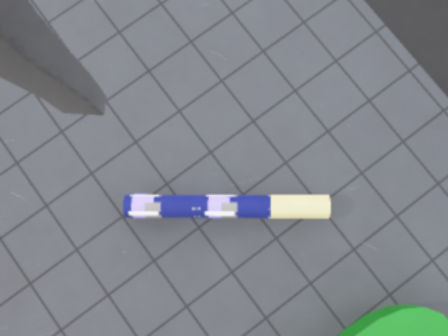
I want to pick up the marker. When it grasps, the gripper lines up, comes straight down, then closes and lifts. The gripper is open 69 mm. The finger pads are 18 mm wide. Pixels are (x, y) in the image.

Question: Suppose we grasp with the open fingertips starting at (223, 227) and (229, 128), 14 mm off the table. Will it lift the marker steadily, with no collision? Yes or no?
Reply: No
